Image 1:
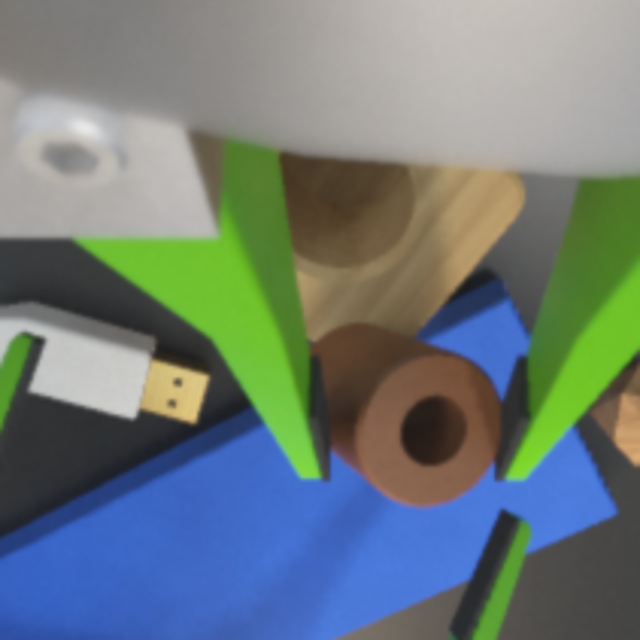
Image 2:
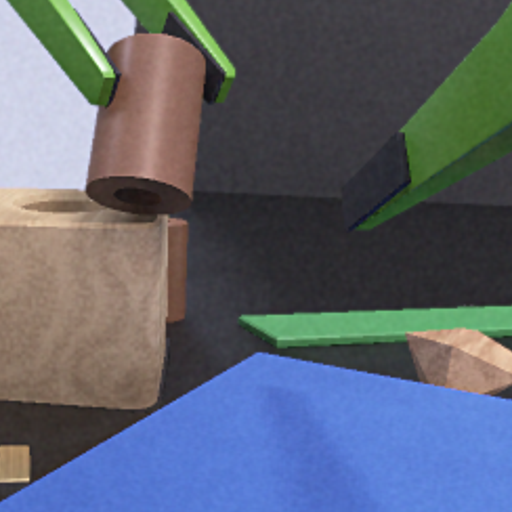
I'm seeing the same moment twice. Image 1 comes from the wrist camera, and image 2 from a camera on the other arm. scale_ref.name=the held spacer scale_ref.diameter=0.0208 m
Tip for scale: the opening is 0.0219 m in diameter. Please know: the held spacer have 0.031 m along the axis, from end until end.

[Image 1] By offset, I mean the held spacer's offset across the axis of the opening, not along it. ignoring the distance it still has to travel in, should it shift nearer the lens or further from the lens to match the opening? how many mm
nearer the lens, 28 mm

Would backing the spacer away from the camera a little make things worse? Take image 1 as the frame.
Yes

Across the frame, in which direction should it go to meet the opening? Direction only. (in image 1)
left

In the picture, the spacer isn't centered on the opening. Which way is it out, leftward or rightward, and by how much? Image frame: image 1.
Rightward, 5 mm

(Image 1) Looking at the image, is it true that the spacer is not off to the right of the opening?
No

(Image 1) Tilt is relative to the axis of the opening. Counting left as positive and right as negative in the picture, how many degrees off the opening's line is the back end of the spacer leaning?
-18°

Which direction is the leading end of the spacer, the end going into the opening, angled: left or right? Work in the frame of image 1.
left

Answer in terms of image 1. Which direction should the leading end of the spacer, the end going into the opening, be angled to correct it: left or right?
right

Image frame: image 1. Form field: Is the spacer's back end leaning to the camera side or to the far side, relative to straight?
The back end leans 26° to the camera side.

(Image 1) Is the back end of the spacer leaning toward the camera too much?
Yes
